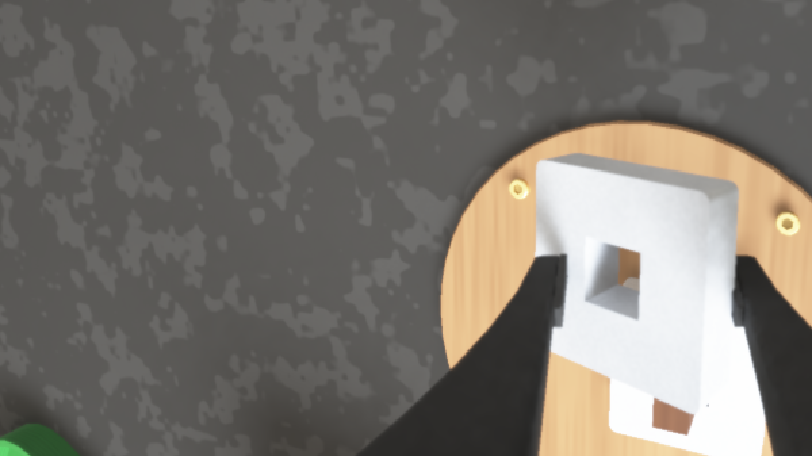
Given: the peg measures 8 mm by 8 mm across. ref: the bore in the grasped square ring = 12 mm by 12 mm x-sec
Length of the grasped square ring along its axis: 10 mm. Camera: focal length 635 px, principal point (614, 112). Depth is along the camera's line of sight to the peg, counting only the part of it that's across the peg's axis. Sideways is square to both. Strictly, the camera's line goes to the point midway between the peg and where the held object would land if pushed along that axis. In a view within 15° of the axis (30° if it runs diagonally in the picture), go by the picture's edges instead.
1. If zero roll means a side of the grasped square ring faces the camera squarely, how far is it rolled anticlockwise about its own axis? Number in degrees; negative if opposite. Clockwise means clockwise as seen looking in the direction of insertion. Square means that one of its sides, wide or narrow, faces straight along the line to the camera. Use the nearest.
-34
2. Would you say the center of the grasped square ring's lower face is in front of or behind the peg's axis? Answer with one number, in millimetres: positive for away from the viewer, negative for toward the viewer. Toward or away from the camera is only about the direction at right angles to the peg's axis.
-35.4
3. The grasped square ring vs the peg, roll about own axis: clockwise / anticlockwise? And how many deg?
anticlockwise, 1 degree
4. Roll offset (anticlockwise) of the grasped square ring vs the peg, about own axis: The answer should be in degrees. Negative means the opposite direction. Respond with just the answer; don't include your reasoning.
1
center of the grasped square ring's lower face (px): (645, 261)
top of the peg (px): (670, 415)
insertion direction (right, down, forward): [0.32, -0.16, 0.93]
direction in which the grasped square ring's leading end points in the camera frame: [0.61, -0.09, 0.79]
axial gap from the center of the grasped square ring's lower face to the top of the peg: 13.4 mm
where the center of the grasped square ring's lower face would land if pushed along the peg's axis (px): (663, 237)
